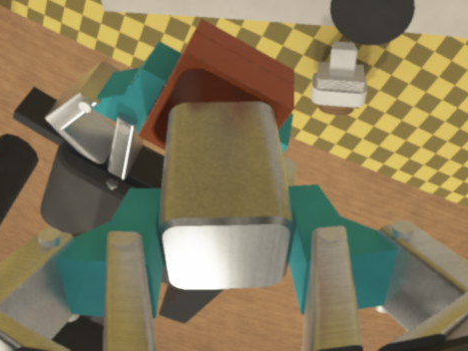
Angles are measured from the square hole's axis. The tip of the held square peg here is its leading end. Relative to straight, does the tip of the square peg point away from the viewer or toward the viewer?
toward
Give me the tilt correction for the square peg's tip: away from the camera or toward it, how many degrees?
Away from the camera, 4°
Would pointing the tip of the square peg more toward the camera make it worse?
Yes
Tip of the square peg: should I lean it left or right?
Right.
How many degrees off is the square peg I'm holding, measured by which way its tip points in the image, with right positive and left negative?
-10°
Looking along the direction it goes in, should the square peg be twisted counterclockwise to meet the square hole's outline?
No.
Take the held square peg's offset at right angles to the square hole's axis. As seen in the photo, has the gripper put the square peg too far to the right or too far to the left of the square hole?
It has put it too far to the right.
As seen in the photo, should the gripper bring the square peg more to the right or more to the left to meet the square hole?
It should bring it more to the left.
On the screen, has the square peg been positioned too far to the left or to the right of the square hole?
It has been positioned too far to the right.
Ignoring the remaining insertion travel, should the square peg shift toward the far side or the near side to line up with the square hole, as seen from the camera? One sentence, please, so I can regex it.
It should shift toward the near side.
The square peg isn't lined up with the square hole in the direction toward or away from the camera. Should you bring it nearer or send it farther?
Nearer
